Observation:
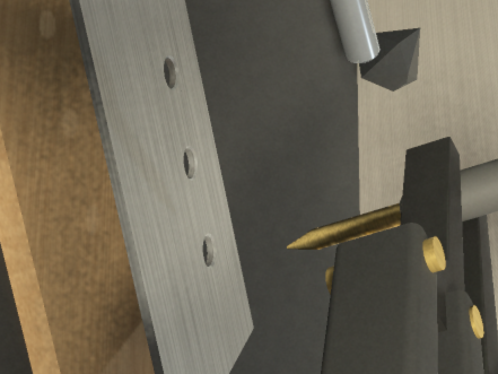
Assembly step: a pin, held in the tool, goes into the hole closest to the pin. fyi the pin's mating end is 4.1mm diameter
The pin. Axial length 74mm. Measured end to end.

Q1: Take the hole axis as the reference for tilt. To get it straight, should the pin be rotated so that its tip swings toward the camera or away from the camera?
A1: Toward the camera
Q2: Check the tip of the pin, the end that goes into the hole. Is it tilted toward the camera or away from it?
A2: Away from it
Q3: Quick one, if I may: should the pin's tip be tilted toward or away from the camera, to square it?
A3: Toward
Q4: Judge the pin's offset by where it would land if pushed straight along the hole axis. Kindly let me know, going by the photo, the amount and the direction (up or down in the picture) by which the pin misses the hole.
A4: Down, 1.3 mm
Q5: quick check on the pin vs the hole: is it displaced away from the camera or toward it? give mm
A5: toward the camera, 1.6 mm
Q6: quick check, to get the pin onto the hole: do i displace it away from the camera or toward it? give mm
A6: away from the camera, 1.6 mm
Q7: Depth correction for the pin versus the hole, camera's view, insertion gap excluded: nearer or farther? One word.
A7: farther
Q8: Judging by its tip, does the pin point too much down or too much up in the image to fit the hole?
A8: down
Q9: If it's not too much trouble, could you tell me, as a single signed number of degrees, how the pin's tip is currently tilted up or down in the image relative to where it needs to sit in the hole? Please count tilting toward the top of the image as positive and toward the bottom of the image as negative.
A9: -8°
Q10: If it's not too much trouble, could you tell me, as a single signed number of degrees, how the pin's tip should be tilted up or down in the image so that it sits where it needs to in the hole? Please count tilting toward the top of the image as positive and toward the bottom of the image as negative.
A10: +8°
